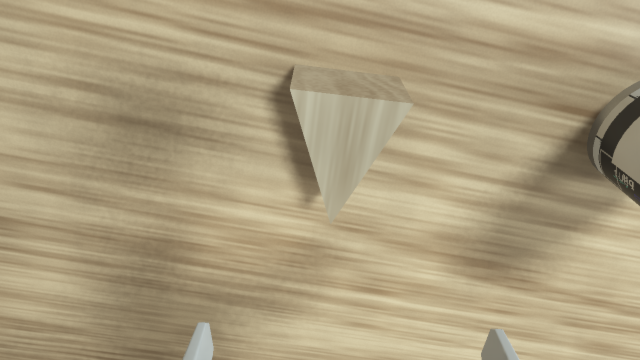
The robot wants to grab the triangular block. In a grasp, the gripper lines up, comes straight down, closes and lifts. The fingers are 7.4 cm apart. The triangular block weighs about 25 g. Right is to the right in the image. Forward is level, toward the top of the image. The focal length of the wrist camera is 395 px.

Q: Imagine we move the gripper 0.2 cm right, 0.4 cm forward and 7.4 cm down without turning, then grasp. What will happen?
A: It slips out of the fingers as they lift.
